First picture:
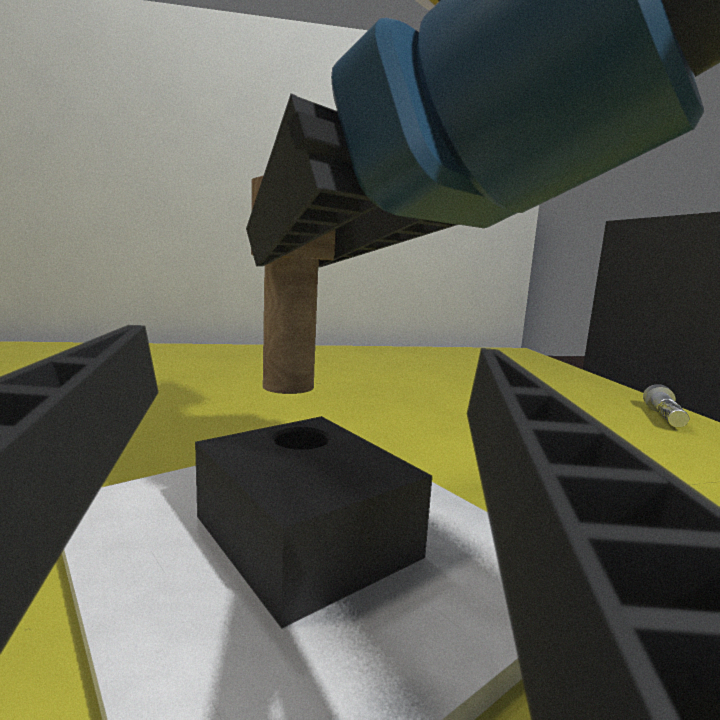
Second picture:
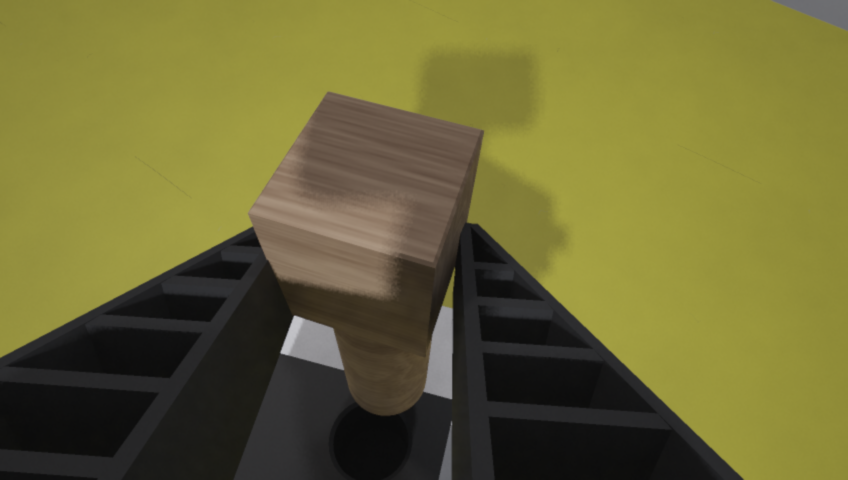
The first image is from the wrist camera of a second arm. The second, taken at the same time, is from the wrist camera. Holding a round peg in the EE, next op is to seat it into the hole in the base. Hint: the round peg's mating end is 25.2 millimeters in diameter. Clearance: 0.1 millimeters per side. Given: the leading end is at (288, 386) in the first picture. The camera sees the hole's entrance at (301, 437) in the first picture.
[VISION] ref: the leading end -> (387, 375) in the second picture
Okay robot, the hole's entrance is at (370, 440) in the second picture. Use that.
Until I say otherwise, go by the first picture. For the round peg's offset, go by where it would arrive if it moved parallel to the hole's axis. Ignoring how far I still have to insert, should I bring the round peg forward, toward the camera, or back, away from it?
I should bring it forward.
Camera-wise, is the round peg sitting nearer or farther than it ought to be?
farther
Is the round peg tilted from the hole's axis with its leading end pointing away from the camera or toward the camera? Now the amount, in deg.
1 degree toward
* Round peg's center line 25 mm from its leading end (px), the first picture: (289, 337)
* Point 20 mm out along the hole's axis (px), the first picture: (302, 397)
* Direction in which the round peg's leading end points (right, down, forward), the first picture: [-0.05, 0.98, 0.20]
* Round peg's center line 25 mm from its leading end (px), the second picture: (385, 345)
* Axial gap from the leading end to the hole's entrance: 21 mm
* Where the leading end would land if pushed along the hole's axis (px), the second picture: (389, 394)
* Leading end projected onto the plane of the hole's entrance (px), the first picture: (287, 426)
